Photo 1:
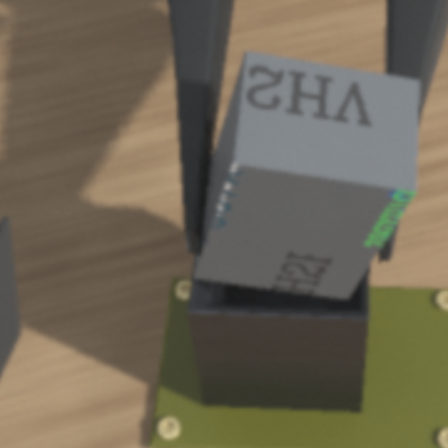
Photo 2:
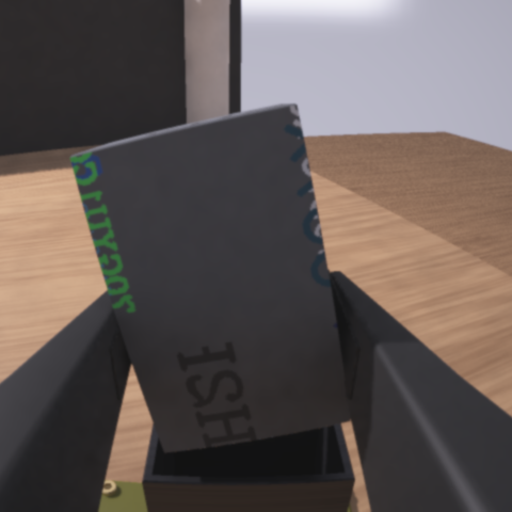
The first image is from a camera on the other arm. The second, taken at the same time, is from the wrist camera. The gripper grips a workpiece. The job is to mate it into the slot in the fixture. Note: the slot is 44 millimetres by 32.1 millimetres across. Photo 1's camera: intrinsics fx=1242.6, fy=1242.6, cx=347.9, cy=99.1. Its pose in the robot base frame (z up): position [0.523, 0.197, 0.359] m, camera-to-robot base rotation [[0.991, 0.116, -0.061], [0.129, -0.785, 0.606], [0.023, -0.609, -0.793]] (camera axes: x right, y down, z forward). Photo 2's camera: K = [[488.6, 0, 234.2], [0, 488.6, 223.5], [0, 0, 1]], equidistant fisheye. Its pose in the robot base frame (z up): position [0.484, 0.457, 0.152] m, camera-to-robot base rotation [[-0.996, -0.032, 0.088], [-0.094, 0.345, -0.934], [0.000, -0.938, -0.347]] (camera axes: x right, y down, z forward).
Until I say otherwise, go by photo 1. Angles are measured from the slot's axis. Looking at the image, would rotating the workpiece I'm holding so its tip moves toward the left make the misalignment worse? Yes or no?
Yes
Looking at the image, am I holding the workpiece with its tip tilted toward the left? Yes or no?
Yes
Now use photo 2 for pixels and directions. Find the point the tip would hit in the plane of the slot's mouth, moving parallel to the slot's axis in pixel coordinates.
(254, 429)
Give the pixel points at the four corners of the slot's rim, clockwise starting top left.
(166, 388), (324, 387), (345, 472), (151, 475)
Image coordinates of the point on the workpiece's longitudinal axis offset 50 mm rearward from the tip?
(206, 201)
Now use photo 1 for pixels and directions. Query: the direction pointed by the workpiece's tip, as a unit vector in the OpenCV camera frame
[-0.23, 0.49, 0.84]
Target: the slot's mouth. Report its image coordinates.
(282, 255)
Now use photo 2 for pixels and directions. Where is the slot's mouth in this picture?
(247, 429)
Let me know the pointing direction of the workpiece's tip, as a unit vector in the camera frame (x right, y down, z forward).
[0.21, 0.95, 0.23]
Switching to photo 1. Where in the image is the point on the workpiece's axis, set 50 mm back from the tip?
(314, 152)
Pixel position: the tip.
(275, 238)
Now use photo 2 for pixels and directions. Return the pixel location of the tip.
(254, 403)
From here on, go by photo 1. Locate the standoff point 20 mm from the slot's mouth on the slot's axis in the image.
(281, 216)
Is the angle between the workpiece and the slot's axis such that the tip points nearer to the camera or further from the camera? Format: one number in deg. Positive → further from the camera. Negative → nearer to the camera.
8
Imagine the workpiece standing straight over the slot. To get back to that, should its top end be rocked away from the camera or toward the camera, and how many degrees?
Away from the camera, 8 degrees.
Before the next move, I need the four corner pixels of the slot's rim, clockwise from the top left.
(207, 203), (364, 209), (361, 311), (195, 305)
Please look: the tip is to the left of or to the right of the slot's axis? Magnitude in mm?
left, 1.6 mm
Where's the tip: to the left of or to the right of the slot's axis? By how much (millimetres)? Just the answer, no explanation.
left, 1.6 mm
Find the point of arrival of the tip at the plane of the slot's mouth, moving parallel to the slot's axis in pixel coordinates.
(276, 255)
